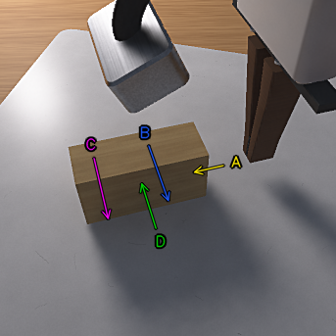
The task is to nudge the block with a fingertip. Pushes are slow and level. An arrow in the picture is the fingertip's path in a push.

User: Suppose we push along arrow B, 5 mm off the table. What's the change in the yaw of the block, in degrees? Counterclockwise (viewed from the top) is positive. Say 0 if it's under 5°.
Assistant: -46
